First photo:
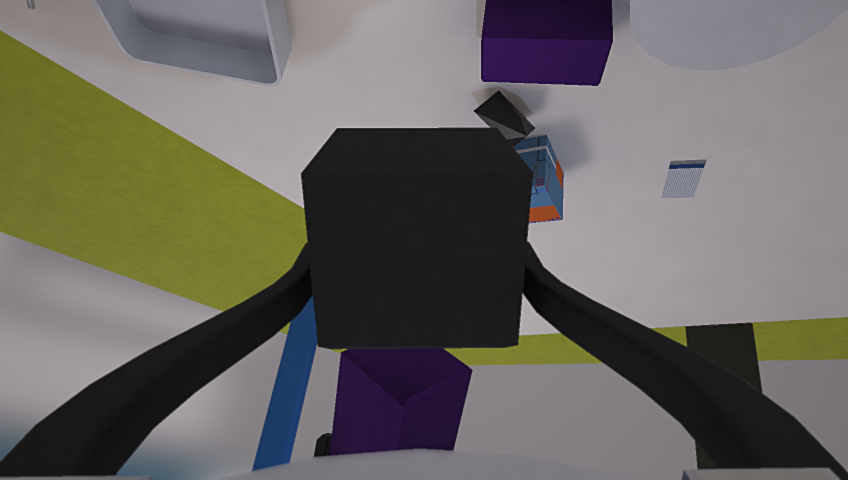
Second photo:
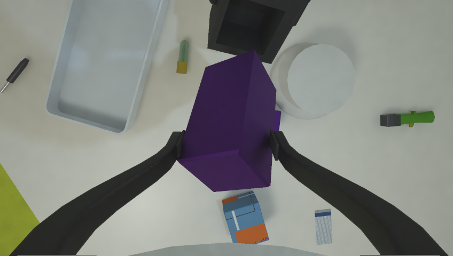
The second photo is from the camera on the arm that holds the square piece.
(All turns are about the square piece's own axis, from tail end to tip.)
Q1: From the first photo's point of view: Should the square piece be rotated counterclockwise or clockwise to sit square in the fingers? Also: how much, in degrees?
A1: counterclockwise, 29°
